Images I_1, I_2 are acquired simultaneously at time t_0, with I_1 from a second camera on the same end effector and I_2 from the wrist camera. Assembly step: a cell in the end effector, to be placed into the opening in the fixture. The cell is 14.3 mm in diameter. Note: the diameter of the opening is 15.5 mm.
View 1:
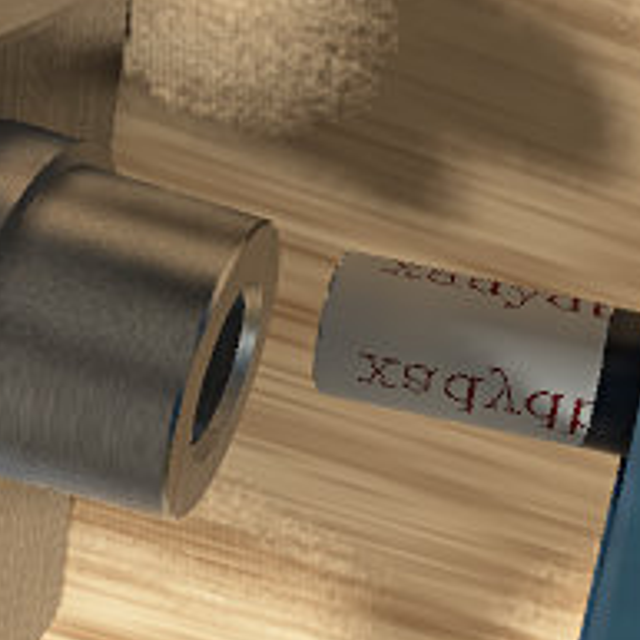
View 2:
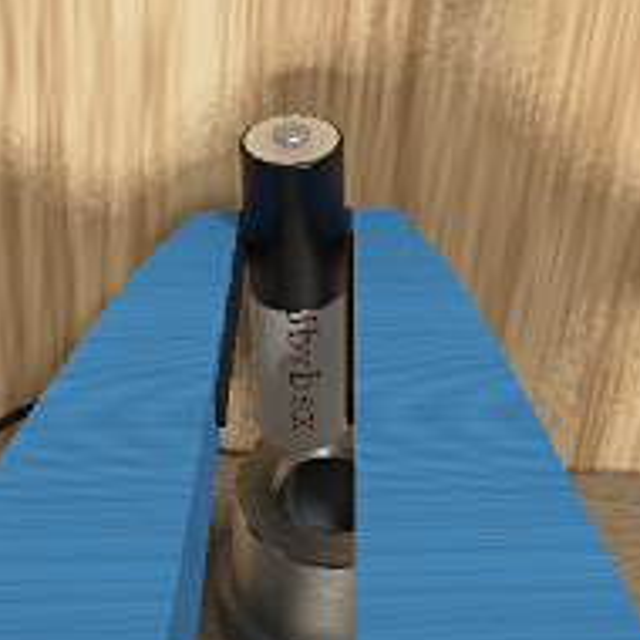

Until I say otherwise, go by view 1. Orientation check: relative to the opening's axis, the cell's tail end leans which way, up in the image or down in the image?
Up
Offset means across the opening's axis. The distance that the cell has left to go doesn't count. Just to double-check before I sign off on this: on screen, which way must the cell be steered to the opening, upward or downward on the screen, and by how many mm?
Downward, 7.2 mm
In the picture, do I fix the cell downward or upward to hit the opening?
Fix it downward in the picture.
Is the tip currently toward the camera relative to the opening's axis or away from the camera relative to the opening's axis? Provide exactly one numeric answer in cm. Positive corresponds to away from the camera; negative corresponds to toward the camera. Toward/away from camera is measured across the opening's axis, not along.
0.28
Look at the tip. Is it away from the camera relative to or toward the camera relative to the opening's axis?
Away
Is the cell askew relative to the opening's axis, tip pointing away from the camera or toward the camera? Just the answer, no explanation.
Away
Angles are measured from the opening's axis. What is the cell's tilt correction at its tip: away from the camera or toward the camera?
The tip needs 3° toward the camera.
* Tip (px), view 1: (332, 321)
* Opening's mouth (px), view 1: (228, 370)
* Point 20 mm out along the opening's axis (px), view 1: (435, 430)
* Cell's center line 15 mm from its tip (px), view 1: (485, 353)
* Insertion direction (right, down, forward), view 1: [-0.95, -0.29, -0.10]
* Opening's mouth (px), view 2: (330, 487)
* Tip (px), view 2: (303, 419)
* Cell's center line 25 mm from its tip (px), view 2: (298, 287)
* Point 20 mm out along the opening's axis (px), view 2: (340, 385)
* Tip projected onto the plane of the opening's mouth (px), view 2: (301, 456)
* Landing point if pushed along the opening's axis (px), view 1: (257, 298)
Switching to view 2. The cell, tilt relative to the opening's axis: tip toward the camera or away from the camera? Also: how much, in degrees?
0°
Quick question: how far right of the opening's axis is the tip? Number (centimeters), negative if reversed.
-0.50
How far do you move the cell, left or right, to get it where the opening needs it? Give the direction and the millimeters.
5.0 mm right
